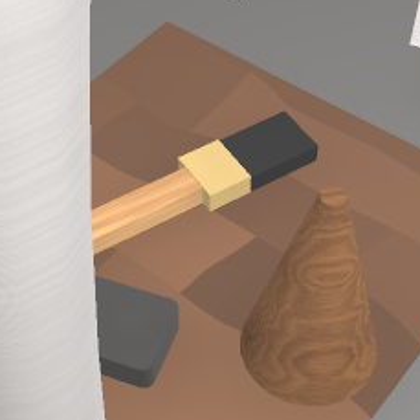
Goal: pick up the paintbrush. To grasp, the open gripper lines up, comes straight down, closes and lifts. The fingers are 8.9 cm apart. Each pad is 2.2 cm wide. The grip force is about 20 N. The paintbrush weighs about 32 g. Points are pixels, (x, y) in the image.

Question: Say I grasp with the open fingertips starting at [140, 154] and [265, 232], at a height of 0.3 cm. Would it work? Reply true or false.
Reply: true
